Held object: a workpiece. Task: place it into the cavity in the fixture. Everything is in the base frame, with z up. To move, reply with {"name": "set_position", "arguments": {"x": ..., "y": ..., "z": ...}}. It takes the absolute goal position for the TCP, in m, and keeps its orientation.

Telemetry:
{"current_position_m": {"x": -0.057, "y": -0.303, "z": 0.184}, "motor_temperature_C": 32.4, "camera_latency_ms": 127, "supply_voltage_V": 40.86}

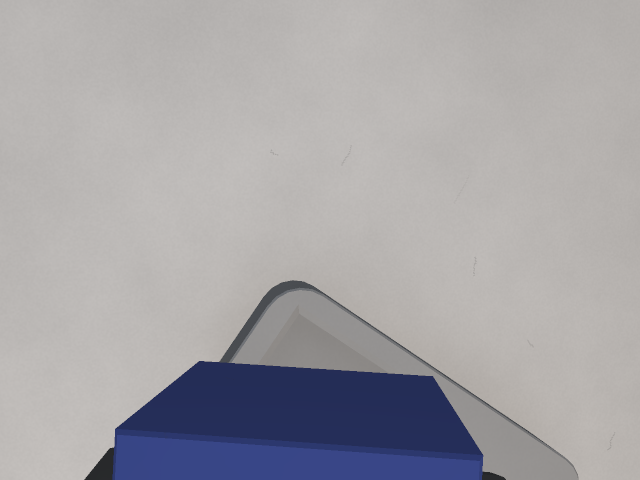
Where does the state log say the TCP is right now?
{"x": -0.057, "y": -0.303, "z": 0.184}
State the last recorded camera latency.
127 ms
